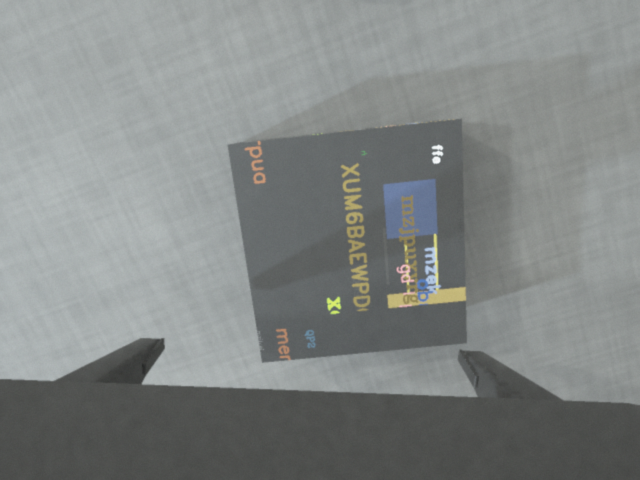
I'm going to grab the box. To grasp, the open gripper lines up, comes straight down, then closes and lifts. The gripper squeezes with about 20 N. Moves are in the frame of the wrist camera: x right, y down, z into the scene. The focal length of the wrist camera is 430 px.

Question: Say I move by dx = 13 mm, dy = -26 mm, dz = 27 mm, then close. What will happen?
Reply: It's held firmly, and lifts cleanly.

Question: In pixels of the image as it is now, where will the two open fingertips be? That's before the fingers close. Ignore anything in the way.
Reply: [225, 259] and [469, 269]
